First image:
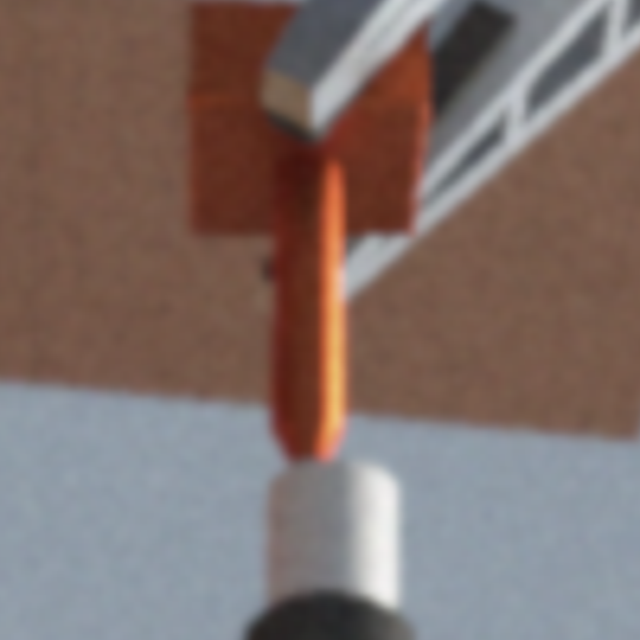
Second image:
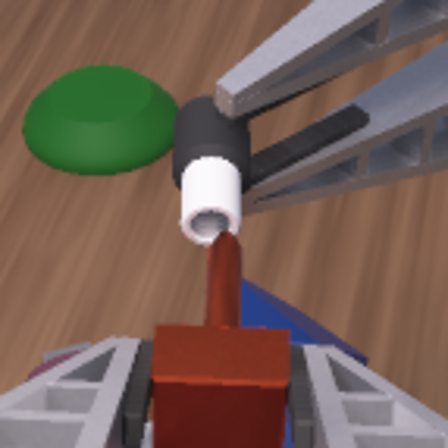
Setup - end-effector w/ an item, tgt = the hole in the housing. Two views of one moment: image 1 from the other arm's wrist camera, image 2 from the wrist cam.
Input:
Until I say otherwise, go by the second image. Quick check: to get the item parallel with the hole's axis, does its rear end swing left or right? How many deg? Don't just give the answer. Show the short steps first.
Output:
Tip at (225, 236)
30 mm back along its center line: (219, 401)
If it were straight, that would be at (226, 399)
The difference has a component of 6.6 px left
At about 7.88 px/mm, that's 6.6 / 7.88 = 0.8 mm
Its rear end leans asin(0.8 / 30) = 2° that way, so its tip points right
So: Right, 2°
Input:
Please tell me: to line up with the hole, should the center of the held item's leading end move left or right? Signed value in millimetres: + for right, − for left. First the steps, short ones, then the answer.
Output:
Tip at (225, 236), hole at (210, 226)
Gap along the axis ≈ 0.1 mm
Pushed straight in, it lands at (225, 235)
Its miss has a component of 15.1 px right
Scale that way ≈ 7.04 px/mm
Offset = 15.1 / 7.04 = 2.1 mm
So: -2.1
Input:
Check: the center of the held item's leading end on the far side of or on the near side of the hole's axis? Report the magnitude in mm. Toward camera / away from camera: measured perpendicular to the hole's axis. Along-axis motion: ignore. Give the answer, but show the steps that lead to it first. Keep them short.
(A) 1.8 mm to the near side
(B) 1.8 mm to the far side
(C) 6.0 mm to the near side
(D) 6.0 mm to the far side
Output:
The second image: tip at (225, 236), hole at (210, 226)
The first image: tip at (305, 468), hole at (330, 485)
Let g be the gap along the axis, d the offset away from the second image's camera, and s the offset to the right in the second image
s ≈ 2.1 mm
In the second image it looks 1.4 mm out along the axis: 0.69 g + 0.73 d - 0.01 s = 1.4
In the first image it looks -1.7 mm across the axis (right is positive): -1.0 d + 0.05 s = -1.7
Solving: g = 0.1 mm, d = 1.8 mm
So: B
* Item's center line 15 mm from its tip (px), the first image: (305, 282)
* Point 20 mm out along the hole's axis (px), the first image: (331, 238)
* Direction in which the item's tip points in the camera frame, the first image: [0.00, 0.86, -0.51]
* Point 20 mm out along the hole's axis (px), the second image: (209, 331)
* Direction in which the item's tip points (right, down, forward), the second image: [0.04, -0.69, 0.72]
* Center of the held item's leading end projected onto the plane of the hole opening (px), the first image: (305, 470)
